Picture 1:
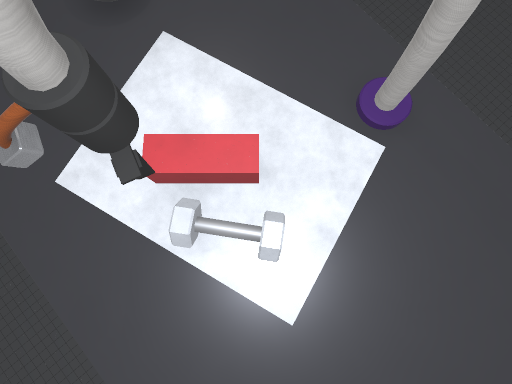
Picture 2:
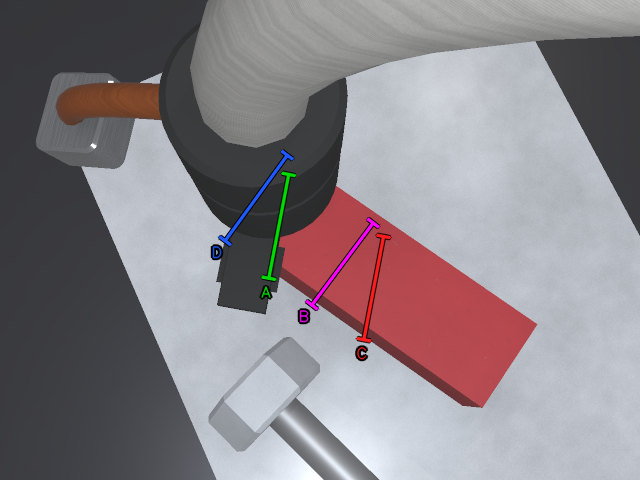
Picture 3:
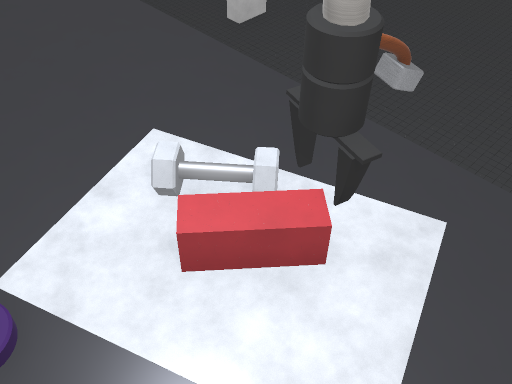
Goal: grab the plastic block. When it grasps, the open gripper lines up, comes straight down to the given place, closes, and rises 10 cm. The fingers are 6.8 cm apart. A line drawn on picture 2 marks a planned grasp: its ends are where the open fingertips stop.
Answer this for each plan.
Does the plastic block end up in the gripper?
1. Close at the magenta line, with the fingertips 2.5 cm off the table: Yes.
